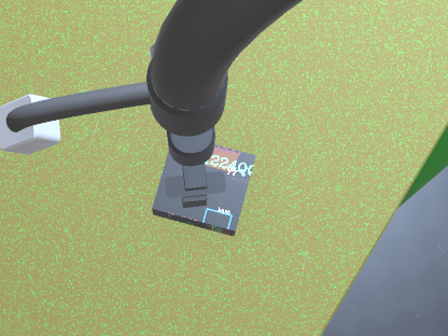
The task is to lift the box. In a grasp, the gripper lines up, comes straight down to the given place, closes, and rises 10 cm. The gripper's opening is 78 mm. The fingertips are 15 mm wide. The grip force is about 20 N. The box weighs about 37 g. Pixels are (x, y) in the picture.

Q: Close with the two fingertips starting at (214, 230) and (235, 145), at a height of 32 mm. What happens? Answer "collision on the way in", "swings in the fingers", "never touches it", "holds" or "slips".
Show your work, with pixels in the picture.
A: Way in: clear.
Between the pads: nothing. They close 4 mm short of it.
Answer: never touches it
